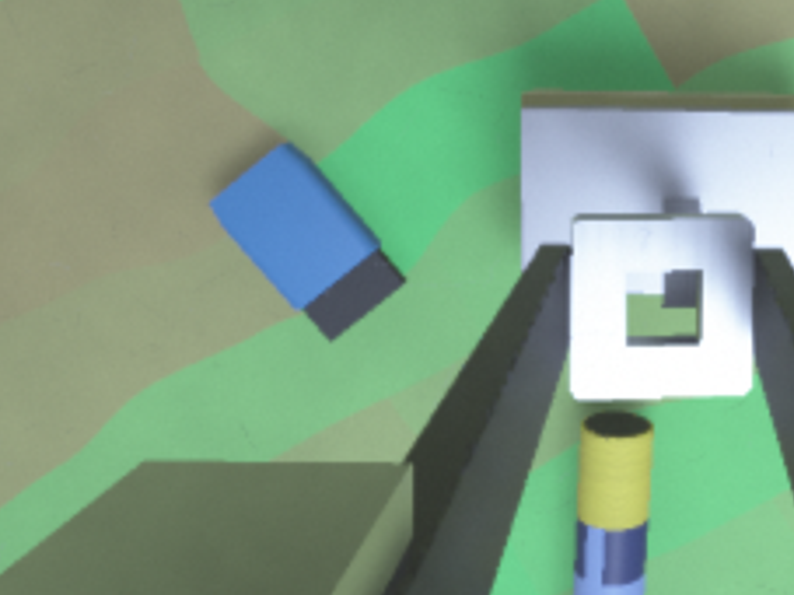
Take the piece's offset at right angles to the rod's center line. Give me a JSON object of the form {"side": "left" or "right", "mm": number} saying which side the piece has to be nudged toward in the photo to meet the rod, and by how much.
{"side": "right", "mm": 4.2}
